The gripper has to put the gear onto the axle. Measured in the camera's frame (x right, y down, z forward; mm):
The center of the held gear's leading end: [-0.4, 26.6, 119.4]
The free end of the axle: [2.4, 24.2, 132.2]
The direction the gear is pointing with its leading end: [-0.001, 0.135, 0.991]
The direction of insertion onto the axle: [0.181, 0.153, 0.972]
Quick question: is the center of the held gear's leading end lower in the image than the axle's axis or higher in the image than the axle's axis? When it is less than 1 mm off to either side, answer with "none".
lower
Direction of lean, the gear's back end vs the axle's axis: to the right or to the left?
right
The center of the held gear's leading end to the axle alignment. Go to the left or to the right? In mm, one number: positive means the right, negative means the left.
+0.5
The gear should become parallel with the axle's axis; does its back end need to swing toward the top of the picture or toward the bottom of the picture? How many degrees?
1° up
